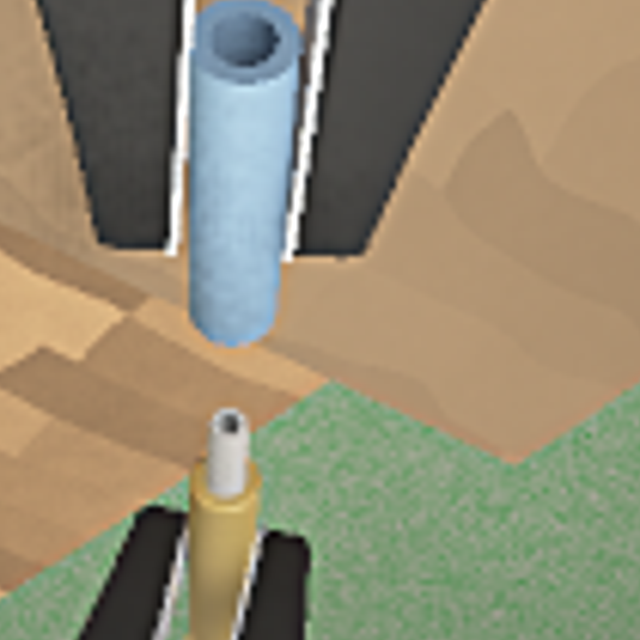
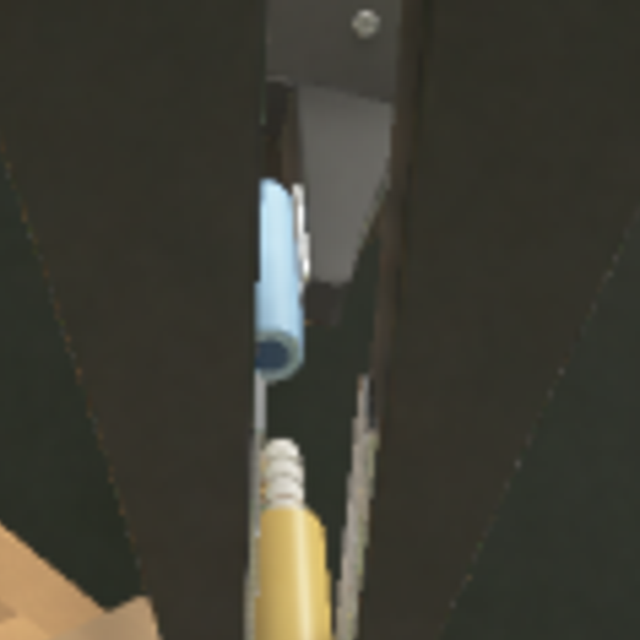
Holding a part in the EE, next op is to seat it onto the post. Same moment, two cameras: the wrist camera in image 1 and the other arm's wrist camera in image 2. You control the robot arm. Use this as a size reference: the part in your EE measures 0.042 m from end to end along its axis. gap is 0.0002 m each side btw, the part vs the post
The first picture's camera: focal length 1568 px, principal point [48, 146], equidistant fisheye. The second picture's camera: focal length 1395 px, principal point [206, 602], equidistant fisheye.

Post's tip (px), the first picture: [228, 423]
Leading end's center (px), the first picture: [232, 308]
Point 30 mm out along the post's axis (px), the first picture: [236, 281]
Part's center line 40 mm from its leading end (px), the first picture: [243, 53]
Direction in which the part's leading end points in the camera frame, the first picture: [0.07, 0.59, 0.81]
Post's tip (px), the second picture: [280, 452]
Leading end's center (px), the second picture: [270, 356]
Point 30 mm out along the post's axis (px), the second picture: [272, 318]
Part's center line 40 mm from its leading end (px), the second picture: [263, 211]
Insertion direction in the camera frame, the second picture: [-0.01, 0.70, -0.72]
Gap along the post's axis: 22.6 mm
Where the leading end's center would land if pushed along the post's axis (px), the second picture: [275, 460]
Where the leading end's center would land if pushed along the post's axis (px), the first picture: [226, 412]
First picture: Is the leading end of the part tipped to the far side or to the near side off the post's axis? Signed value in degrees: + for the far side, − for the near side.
1
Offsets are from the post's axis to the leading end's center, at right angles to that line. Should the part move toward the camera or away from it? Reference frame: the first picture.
toward
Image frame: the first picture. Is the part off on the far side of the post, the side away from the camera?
Yes
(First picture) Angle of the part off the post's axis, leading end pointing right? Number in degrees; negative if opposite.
0
